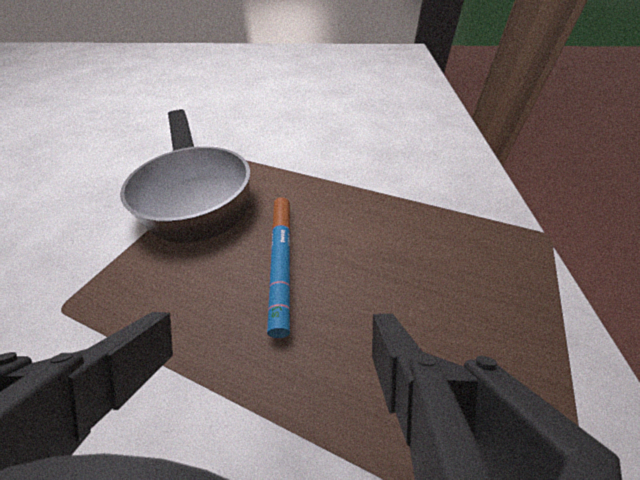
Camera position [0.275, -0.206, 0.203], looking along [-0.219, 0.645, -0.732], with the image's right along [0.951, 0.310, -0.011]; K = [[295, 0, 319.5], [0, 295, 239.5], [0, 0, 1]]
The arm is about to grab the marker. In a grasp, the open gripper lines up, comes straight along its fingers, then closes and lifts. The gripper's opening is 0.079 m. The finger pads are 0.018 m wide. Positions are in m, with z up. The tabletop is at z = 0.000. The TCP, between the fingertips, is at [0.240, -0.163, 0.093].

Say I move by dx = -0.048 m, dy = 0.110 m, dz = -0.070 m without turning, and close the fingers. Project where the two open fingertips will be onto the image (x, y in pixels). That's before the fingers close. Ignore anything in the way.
[238, 236] and [331, 237]

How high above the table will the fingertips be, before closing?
0.022 m

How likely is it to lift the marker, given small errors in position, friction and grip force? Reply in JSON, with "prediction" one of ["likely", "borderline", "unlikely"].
{"prediction": "unlikely"}

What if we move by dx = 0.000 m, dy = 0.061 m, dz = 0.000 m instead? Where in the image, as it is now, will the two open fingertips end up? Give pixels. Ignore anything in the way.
[245, 229] and [394, 230]

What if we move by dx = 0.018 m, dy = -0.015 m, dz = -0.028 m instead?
[211, 408] and [399, 410]

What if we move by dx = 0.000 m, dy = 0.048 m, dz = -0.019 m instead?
[241, 270] and [385, 270]

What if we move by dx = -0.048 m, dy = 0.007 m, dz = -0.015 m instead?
[110, 305] and [271, 306]
